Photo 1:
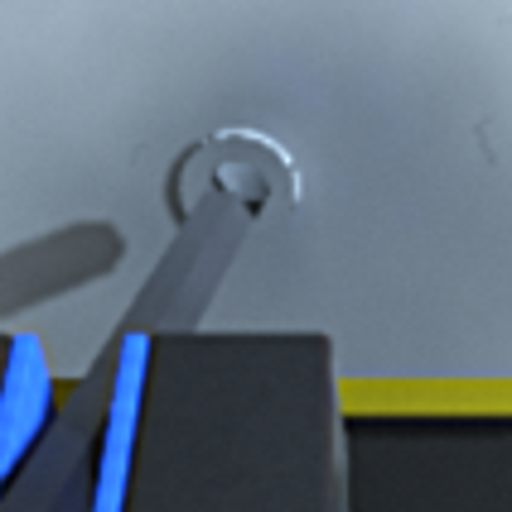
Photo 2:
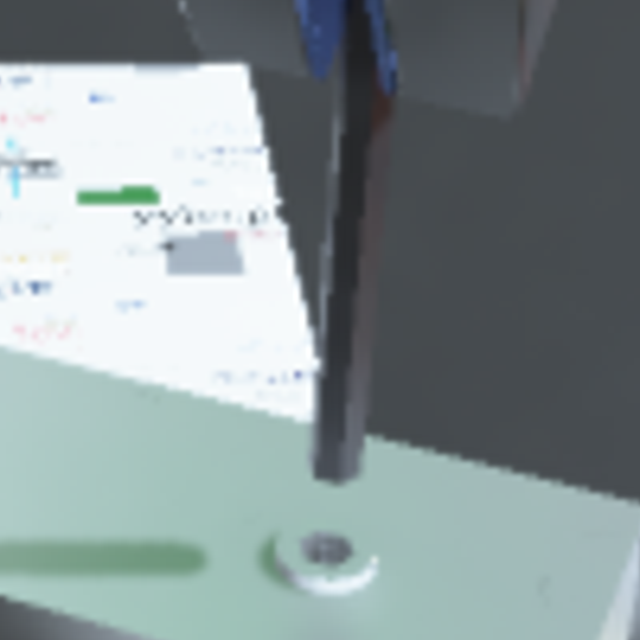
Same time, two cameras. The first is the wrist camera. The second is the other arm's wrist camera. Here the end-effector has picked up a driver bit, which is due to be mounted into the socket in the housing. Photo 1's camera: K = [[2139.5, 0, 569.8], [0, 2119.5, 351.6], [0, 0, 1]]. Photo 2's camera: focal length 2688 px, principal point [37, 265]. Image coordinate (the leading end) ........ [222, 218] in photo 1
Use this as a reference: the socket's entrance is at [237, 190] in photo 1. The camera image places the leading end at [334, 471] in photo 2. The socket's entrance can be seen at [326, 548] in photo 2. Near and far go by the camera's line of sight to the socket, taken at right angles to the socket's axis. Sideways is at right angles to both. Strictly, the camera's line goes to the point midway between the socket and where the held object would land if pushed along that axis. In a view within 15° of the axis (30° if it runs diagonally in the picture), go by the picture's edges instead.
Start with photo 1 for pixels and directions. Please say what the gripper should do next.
It's lined up and straight, so push it straight in.
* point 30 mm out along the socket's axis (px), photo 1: [159, 321]
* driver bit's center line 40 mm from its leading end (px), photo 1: [96, 432]
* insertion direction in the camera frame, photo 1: [0.00, -0.32, 0.95]
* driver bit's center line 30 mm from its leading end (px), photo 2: [361, 141]
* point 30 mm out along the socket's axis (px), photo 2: [351, 231]
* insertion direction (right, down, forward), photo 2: [0.00, 0.84, 0.54]
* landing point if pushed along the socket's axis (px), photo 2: [327, 548]
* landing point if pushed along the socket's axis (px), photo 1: [239, 189]
